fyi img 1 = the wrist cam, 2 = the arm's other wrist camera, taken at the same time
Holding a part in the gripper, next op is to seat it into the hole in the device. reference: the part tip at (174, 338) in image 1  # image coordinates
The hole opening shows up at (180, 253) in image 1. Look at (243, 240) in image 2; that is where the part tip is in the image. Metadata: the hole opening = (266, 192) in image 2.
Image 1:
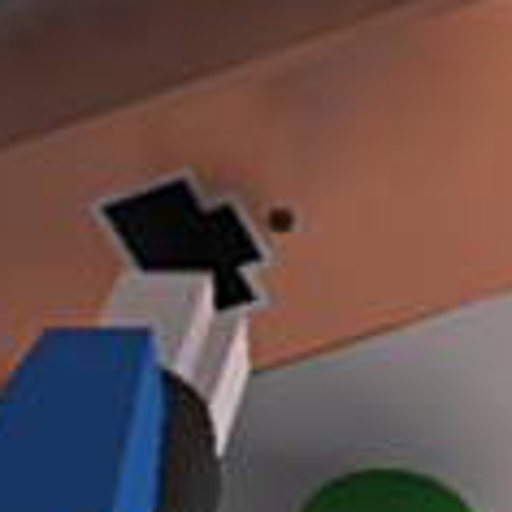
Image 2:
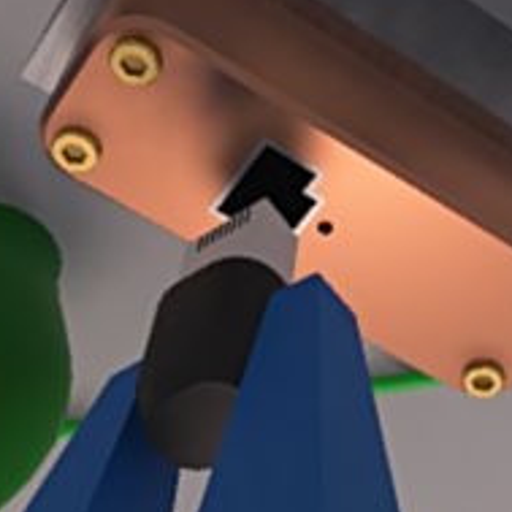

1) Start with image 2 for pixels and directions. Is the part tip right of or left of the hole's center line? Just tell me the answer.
left
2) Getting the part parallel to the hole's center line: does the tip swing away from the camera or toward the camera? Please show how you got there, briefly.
Tip at (243, 240)
30 mm back along its center line: (212, 391)
If it were straight, that would be at (199, 412)
The difference has a component of 21.9 px toward the camera
At about 7.05 px/mm, that's 21.9 / 7.05 = 3.1 mm
Its back end leans asin(3.1 / 30) = 6° that way, so its tip points away from the camera
Final answer: toward
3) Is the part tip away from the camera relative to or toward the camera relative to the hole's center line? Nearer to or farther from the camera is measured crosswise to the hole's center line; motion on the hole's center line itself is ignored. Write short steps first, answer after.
Image 2: tip at (243, 240), hole at (266, 192)
Image 1: tip at (174, 338), hole at (180, 253)
Let g be the gap along the axis, d the offset away from image 2's camera, and s the offset to the right in image 2
s ≈ -1.2 mm
In image 2 it looks 6.2 mm out along the axis: 0.58 g + 0.81 d = 6.2
In image 1 it looks 1.1 mm across the axis (right is positive): 0.85 d + 0.52 s = 1.1
Solving: g = 7.9 mm, d = 2.0 mm
Final answer: away
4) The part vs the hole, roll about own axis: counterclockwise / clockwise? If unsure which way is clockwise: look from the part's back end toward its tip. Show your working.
Across its tip, its midline runs from (220, 213) to (265, 266)
Matched to the hole, that would run from (211, 221) to (275, 258)
So it's rolled about 22° clockwise
Final answer: clockwise
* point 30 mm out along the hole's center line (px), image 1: (116, 506)
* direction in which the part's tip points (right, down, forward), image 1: [0.05, -0.55, 0.84]
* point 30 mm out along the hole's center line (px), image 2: (226, 351)
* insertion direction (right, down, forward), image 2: [0.00, -0.62, 0.78]
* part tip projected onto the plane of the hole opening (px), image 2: (253, 202)
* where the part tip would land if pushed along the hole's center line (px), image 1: (188, 278)
